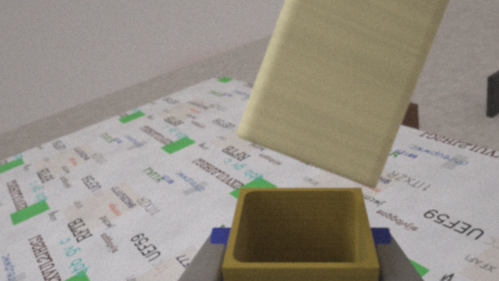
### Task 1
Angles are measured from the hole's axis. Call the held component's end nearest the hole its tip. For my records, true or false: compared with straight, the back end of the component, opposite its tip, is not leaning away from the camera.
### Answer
False
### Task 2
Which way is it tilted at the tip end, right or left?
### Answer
left
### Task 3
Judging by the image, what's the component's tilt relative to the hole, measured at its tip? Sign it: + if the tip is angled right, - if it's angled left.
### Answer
-21°
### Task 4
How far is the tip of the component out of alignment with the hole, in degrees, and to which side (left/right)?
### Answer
21 degrees, left
